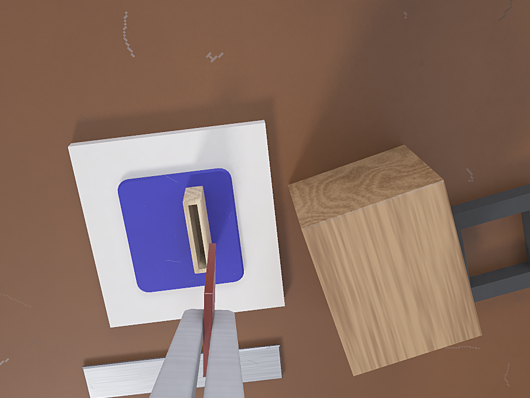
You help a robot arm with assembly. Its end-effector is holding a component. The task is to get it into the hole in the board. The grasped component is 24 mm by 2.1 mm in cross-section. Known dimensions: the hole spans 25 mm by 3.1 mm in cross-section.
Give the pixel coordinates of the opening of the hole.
(197, 237)
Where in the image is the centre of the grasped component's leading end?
(212, 279)
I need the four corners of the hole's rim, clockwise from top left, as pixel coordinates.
(188, 205), (197, 204), (207, 268), (198, 269)
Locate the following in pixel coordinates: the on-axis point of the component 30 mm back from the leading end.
(207, 332)
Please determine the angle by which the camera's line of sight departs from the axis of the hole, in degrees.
25°
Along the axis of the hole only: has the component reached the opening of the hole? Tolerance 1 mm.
No
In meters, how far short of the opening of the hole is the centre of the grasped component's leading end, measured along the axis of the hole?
0.0284 m
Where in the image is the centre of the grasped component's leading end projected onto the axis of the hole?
(193, 276)
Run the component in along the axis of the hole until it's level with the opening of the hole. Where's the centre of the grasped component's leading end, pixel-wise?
(214, 240)
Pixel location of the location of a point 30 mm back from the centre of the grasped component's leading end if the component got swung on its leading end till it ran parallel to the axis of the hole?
(208, 337)
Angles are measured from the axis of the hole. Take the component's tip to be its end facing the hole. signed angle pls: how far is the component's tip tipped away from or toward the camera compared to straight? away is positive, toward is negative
+3°
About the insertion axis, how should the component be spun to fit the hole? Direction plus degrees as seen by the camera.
CCW 9°
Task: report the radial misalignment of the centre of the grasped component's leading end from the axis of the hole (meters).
0.0058 m
